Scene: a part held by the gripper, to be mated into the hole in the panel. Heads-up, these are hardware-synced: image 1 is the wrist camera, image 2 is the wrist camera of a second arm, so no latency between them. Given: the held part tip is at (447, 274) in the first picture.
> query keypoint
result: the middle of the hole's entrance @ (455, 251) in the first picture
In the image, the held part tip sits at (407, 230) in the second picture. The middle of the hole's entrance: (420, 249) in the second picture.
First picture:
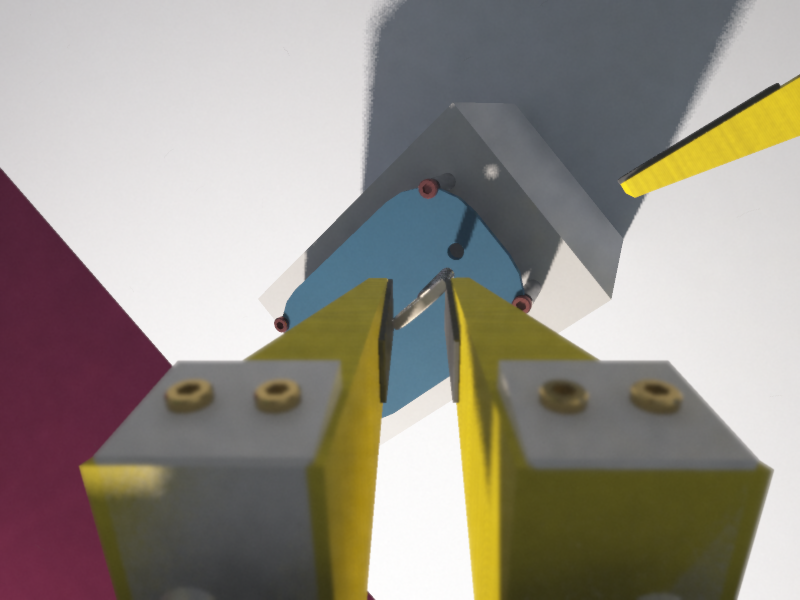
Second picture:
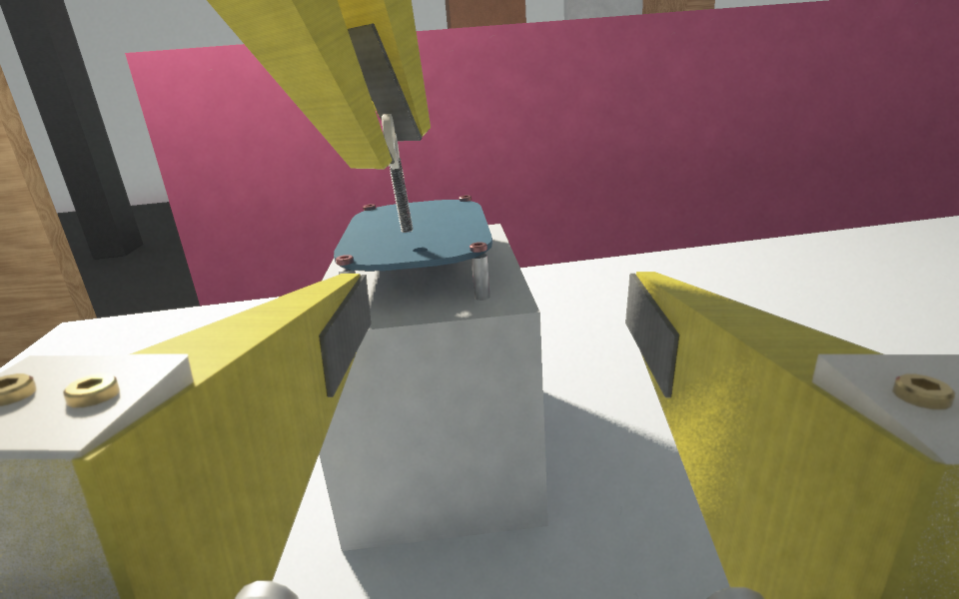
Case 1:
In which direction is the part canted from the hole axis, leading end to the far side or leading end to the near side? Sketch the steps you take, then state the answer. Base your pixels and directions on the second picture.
If it were straight, the part would be seen about 75° from end-on
It's seen about 71° from end-on
Its back end leans 75 - 71 = 4° to the near side, so its leading end points to the far side
Answer: far side
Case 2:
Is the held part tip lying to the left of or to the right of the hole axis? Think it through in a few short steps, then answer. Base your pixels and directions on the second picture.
Leading end at (407, 230), hole at (420, 249)
Gap along the axis ≈ 5.4 mm
Pushed straight in, it lands at (409, 247)
Its miss has a component of 10.5 px left
Scale that way ≈ 3.17 px/mm
Offset = 10.5 / 3.17 = 3.3 mm
Answer: left
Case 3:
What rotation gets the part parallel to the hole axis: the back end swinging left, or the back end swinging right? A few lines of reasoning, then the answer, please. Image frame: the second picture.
Leading end at (407, 230)
30 mm back along its center line: (389, 134)
If it were straight, that would be at (394, 132)
The difference has a component of 4.7 px left
At about 3.43 px/mm, that's 4.7 / 3.43 = 1.4 mm
Its back end leans asin(1.4 / 30) = 3° that way, so its leading end points right
Answer: right
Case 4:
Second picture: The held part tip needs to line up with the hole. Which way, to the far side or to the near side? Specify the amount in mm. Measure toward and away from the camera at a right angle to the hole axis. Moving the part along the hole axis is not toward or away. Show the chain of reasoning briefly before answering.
The second picture: leading end at (407, 230), hole at (420, 249)
The first picture: leading end at (447, 274), hole at (455, 251)
Let g be the gap along the axis, d the offset away from the second picture's camera, and s the offset to the right in the second picture
s ≈ -3.3 mm
In the second picture it looks 6.3 mm out along the axis: 0.96 g + 0.29 d = 6.3
In the first picture it looks 5.4 mm out along the axis: 0.38 g + 0.92 d + 0.1 s = 5.4
Solving: g = 5.3 mm, d = 4.0 mm
Answer: near side, 4.0 mm
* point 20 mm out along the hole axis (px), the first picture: (430, 269)
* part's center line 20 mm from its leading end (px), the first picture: (428, 295)
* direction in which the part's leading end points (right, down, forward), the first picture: [0.31, -0.30, 0.90]
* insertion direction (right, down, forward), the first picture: [0.39, -0.31, 0.87]
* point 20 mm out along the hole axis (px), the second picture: (412, 186)
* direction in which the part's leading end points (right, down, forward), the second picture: [0.11, 0.88, 0.46]
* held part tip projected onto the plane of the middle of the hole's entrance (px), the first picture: (453, 269)
